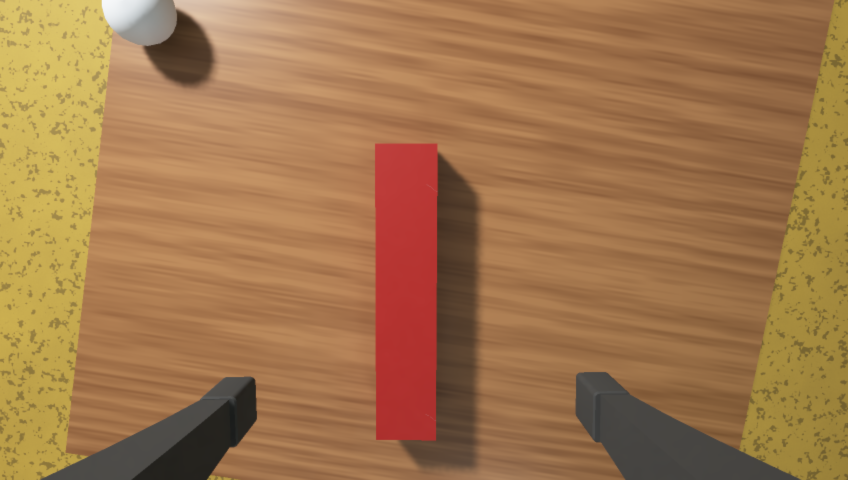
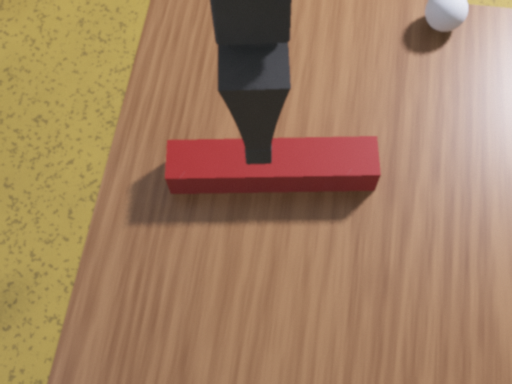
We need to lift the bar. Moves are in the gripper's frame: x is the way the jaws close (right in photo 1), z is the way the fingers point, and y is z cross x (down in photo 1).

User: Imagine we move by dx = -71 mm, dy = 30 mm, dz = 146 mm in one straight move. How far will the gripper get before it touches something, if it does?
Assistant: About 144 mm

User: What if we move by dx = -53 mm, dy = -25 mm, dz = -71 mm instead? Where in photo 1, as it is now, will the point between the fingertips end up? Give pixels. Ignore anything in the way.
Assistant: (102, 417)

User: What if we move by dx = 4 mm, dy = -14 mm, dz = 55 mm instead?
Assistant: (426, 313)

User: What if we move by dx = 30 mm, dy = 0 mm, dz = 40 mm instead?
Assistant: (494, 357)

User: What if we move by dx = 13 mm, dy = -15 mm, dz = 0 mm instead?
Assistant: (457, 349)

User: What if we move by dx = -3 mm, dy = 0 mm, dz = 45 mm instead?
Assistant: (411, 354)

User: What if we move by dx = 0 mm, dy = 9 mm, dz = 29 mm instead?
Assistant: (416, 392)
